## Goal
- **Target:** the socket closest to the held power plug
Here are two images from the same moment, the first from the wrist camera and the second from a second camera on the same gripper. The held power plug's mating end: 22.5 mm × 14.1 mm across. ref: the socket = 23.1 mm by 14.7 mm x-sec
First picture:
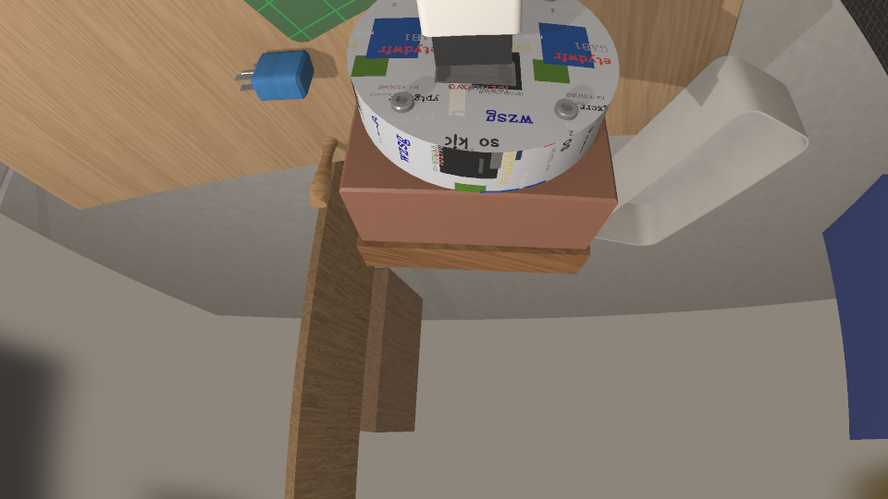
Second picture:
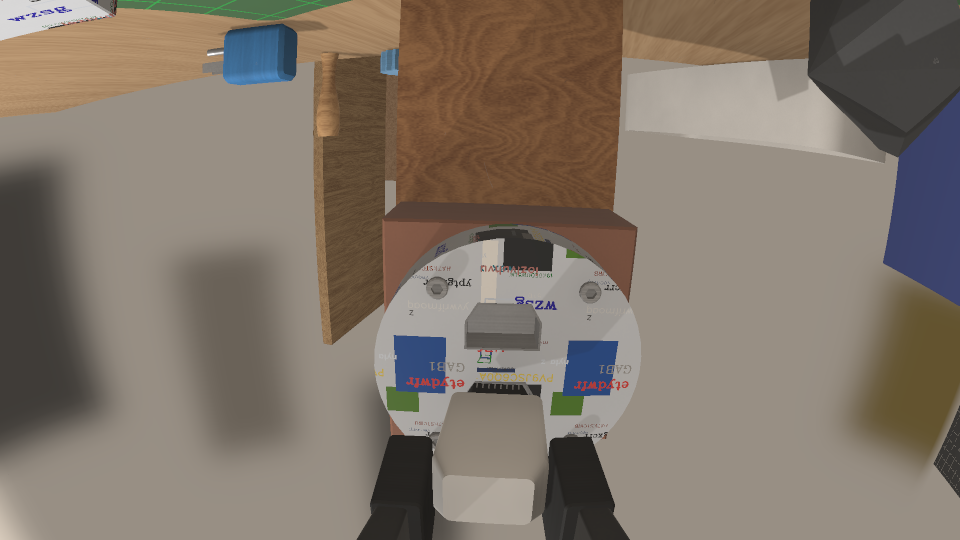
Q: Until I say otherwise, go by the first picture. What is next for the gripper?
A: Swing the held power plug's back end 5 degrees right and 6 degrees toward the camera, pivoting on its leading end. Move the held power plug 0.8 mm right and 2.1 mm toward the camera. Then guide it straight in.
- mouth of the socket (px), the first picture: (475, 65)
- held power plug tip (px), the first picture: (473, 51)
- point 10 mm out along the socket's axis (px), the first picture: (476, 41)
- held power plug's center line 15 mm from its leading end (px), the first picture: (471, 10)
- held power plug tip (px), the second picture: (497, 403)
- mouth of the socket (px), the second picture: (499, 402)
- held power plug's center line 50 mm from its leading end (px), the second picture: (488, 491)
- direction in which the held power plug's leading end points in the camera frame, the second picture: [0.07, -0.17, 0.98]
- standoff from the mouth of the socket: 4.0 mm
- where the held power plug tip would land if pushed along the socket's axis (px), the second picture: (497, 396)
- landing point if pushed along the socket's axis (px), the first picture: (473, 60)
